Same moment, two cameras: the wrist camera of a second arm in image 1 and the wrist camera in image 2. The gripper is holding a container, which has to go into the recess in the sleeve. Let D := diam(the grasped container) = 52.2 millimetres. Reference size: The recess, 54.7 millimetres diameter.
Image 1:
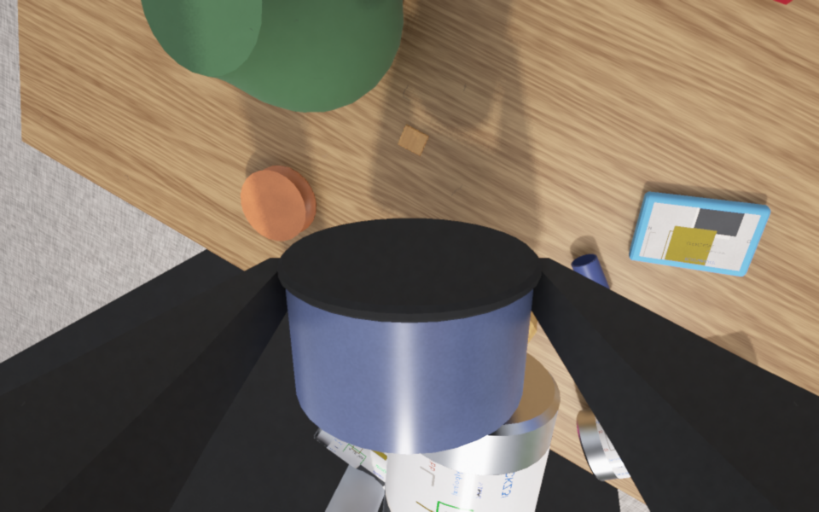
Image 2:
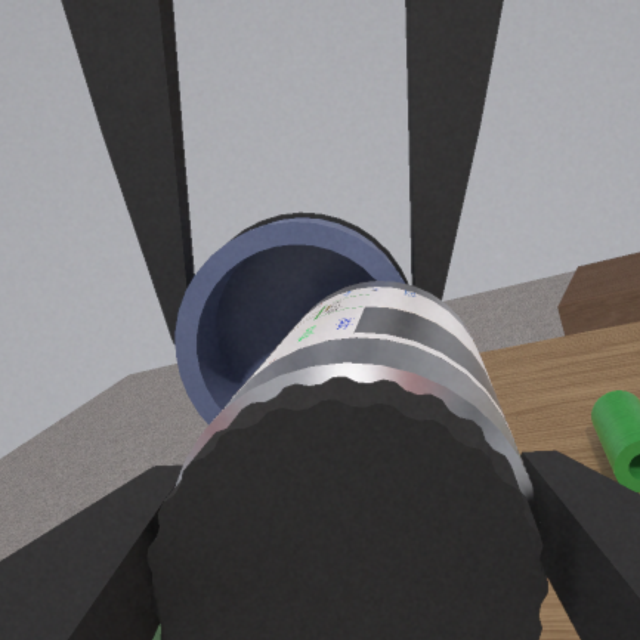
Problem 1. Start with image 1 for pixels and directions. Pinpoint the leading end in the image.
(476,372)
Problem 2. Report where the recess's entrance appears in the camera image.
(409,370)
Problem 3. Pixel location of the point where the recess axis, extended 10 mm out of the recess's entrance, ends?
(409,398)
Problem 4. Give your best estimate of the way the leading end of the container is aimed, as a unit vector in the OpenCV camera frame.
[0.08, -0.94, -0.34]
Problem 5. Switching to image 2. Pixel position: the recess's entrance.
(299,349)
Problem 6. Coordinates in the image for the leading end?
(381,380)
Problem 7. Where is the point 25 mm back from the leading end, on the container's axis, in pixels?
(377,405)
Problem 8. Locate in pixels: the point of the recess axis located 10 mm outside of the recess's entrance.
(297,357)
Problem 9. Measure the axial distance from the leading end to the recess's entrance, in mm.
5.9
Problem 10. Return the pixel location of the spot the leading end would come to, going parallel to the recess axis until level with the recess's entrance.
(381,375)
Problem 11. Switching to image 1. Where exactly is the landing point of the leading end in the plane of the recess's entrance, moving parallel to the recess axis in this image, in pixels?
(477,356)
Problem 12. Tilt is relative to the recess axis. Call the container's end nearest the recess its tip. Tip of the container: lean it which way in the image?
Left
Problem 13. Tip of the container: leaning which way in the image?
Right
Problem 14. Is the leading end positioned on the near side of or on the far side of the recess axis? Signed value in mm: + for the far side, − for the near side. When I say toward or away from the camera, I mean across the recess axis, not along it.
9.7
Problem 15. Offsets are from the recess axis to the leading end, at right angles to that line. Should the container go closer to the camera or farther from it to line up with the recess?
Closer
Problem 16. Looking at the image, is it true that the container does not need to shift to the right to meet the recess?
Yes
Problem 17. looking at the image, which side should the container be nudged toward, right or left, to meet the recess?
left
